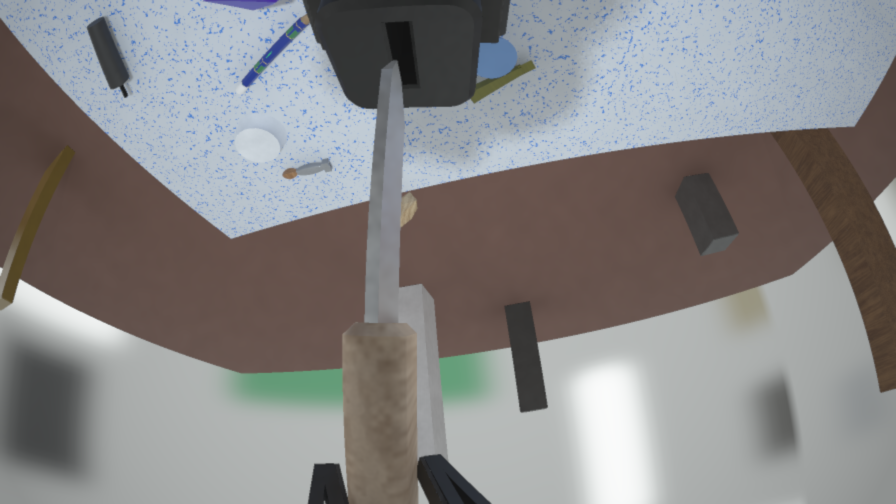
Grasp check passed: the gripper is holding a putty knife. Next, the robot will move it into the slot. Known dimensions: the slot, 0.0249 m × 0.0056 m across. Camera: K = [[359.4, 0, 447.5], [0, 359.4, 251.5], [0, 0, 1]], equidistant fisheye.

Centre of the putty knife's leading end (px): (397, 72)
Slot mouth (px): (402, 58)
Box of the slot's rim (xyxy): [384, 23, 417, 87]
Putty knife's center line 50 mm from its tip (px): (384, 298)
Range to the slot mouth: 9.6 cm
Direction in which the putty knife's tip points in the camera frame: [0.00, -0.98, 0.19]
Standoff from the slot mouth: 10.0 mm
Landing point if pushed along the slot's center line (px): (400, 41)
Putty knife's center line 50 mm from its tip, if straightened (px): (383, 298)
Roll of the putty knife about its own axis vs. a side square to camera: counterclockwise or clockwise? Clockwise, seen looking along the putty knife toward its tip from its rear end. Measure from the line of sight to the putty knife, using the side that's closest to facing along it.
Counterclockwise
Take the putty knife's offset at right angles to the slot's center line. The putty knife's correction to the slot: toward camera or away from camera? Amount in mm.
Away from camera, 6.3 mm.
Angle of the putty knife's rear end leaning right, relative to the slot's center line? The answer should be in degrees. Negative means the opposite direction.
0
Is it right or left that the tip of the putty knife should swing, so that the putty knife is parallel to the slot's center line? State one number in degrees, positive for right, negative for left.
0
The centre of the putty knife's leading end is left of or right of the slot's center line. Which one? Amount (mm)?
Left, 1.0 mm
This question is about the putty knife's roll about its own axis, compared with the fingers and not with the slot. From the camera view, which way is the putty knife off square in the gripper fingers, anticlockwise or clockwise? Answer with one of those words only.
anticlockwise
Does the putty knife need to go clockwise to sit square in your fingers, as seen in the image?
Yes
